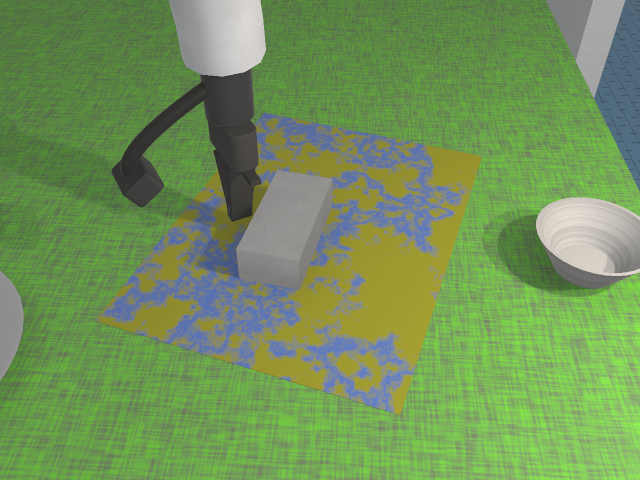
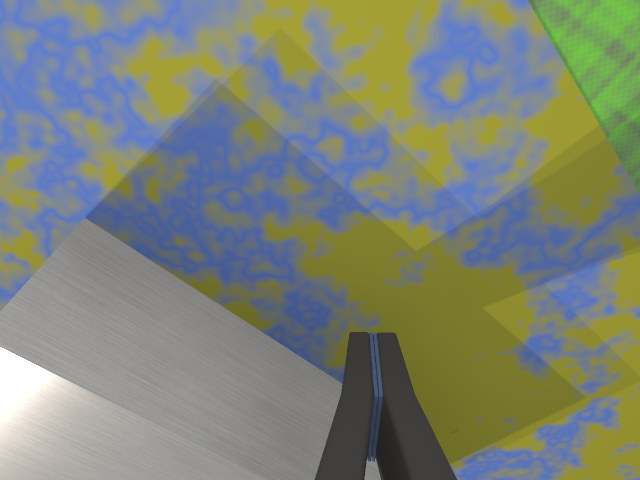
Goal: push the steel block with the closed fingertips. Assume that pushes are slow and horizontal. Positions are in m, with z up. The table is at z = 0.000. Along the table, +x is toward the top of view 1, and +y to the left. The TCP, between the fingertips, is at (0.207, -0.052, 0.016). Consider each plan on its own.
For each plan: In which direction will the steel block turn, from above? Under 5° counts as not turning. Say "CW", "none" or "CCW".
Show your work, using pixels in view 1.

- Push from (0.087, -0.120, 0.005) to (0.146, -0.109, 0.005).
Center of mass: (287, 226)
Path: (304, 310) to (294, 265)
The line of the push goes through the center of mass.
That leaves almost no lever to turn it.
Answer: none

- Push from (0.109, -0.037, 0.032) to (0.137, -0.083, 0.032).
Center of mass: (287, 226)
Path: (211, 272) to (265, 250)
Looking along the push, its line passes 0.032 m right of the center of mass.
Pushing on the right turns it counterclockwise.
Answer: CCW

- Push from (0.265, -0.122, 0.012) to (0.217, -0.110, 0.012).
Center of mass: (287, 226)
Path: (309, 183) to (297, 211)
The line of the push goes through the center of mass.
That leaves almost no lever to turn it.
Answer: none

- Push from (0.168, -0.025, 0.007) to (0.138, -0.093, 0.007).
Center of mass: (287, 226)
Path: (209, 247) to (277, 269)
Looking along the push, its line passes 0.047 m right of the center of mass.
Pushing on the right turns it counterclockwise.
Answer: CCW

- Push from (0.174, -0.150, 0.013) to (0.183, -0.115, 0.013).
Center of mass: (287, 226)
Path: (336, 239) to (301, 233)
Looking along the push, its line passes 0.001 m right of the center of mass.
That leaves almost no lever to turn it.
Answer: none

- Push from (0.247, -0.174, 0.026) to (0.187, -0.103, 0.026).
Center of mass: (287, 226)
Path: (358, 183) to (289, 220)
The line of the push goes through the center of mass.
The fingertip meets that side 55° from head-on, so it slides along it, and the force ends up right of the center of mass.
That turns it counterclockwise.
Answer: CCW
